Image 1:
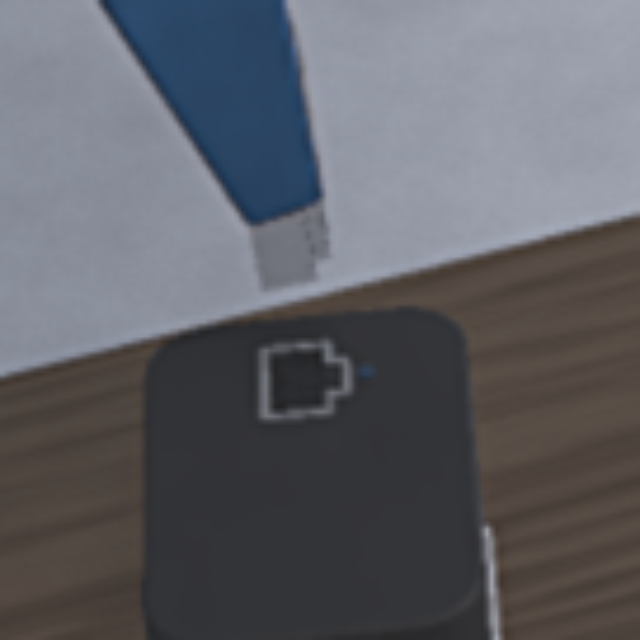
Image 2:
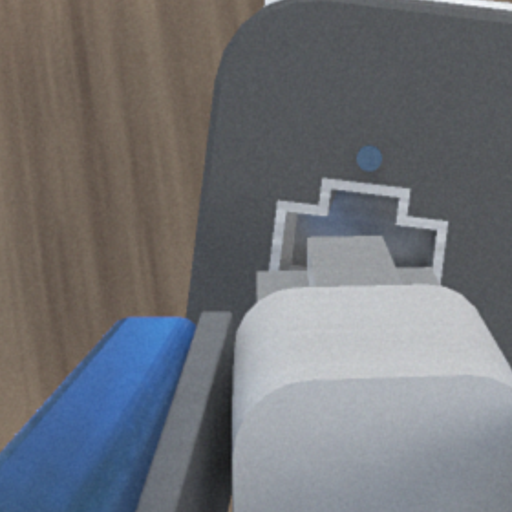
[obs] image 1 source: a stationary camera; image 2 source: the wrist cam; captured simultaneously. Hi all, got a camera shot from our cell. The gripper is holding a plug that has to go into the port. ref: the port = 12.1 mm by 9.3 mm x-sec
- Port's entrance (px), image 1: (296, 380)
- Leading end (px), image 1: (282, 254)
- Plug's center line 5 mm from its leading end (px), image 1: (278, 225)
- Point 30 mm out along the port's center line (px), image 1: (274, 186)
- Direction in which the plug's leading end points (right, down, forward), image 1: [0.01, 0.77, 0.64]
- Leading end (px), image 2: (344, 317)
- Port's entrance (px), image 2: (356, 264)
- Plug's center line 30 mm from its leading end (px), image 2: (384, 479)
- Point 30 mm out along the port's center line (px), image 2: (335, 356)
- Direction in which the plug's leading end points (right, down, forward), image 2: [-0.11, -0.06, 0.99]
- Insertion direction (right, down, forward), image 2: [0.00, -0.02, 1.00]
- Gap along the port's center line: 0.020 m
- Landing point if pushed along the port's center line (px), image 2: (356, 263)
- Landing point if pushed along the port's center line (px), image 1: (297, 380)
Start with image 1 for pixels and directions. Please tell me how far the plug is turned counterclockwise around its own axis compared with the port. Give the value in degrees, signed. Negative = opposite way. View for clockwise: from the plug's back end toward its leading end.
7
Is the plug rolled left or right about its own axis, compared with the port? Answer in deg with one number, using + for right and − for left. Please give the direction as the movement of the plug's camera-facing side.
7
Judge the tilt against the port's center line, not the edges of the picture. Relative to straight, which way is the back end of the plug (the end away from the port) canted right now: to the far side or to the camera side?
Camera side
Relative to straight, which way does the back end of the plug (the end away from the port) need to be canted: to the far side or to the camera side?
Far side
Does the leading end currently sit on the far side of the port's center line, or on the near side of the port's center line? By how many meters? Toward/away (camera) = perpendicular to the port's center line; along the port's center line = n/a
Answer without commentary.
0.000 m
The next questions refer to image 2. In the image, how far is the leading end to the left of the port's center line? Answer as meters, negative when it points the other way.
0.000
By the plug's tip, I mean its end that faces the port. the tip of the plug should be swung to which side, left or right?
right
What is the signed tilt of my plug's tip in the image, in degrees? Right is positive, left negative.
-6°
